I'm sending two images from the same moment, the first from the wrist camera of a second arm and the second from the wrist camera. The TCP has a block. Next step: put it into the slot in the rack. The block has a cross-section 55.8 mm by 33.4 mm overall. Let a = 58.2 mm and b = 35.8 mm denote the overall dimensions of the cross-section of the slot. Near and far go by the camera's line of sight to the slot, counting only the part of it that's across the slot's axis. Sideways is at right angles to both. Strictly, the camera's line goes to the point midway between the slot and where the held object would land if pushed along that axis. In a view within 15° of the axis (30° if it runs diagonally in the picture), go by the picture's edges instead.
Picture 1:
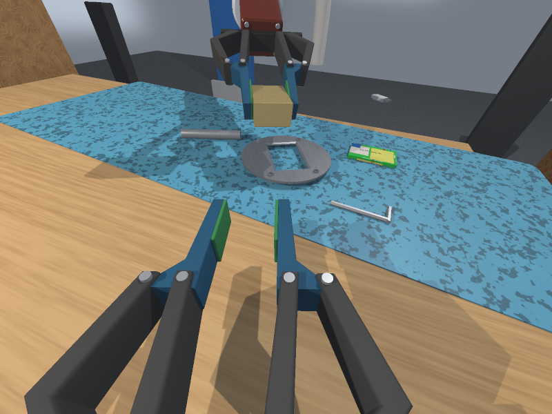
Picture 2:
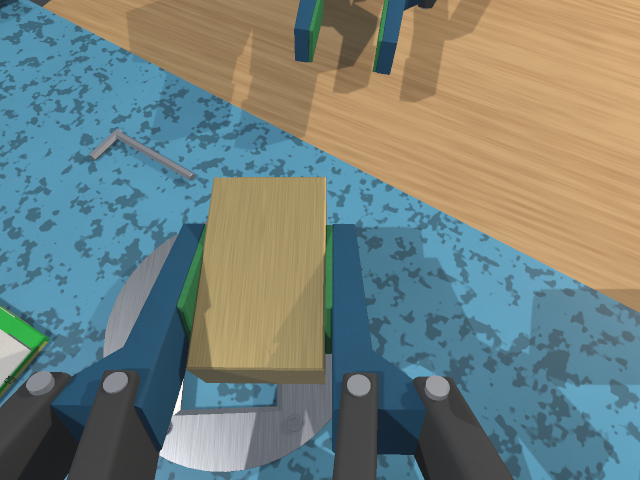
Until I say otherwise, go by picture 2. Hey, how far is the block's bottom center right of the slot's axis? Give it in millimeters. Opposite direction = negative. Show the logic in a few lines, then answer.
Bottom at (272, 290), slot at (232, 330)
Gap along the axis ≈ 44.3 mm
Pushed straight in, it lands at (284, 330)
Its miss has a component of 47.0 px right
Scale that way ≈ 2.58 px/mm
Offset = 47.0 / 2.58 = 18.2 mm
Answer: 18.2
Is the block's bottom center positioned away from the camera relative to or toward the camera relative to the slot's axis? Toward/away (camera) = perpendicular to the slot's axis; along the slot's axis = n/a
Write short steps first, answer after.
Picture 2: bottom at (272, 290), slot at (232, 330)
Picture 1: bottom at (269, 115), slot at (286, 154)
Let g be the gap along the axis, d the offset away from picture 2's camera, and s the offset to the right in picture 2
s ≈ 18.2 mm
In picture 2 it looks 2.9 mm out along the axis: 0.34 g + 0.93 d - 0.14 s = 2.9
In picture 1 it looks 36.4 mm out along the axis: 0.87 g - 0.36 d - 0.33 s = 36.4
Solving: g = 44.4 mm, d = -10.4 mm
Answer: toward
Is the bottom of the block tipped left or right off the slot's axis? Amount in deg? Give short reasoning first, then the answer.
Bottom at (272, 290)
20 mm back along its center line: (263, 264)
If it were straight, that would be at (263, 263)
The difference has a component of 0.7 px left
At about 3.74 px/mm, that's 0.7 / 3.74 = 0.2 mm
Its top leans asin(0.2 / 20) = 1° that way, so its bottom points right
Answer: 1° right
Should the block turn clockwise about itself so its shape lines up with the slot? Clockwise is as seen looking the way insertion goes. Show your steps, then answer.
Across its bottom, its midline runs from (219, 289) to (324, 290)
Matched to the slot, that would run from (219, 292) to (324, 287)
So it's rolled about 3° clockwise
Answer: no
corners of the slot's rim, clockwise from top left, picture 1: (267, 143), (295, 142), (308, 167), (275, 169)
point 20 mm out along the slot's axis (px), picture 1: (288, 138)
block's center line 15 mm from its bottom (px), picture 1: (269, 99)
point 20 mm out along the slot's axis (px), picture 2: (221, 314)
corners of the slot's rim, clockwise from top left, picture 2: (194, 265), (277, 261), (276, 405), (179, 409)
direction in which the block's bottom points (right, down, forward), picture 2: [0.02, 0.45, 0.89]
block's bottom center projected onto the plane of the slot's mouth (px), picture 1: (268, 155)
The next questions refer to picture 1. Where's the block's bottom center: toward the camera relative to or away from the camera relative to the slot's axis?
toward
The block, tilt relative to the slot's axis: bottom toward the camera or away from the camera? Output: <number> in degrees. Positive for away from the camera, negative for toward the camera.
-1
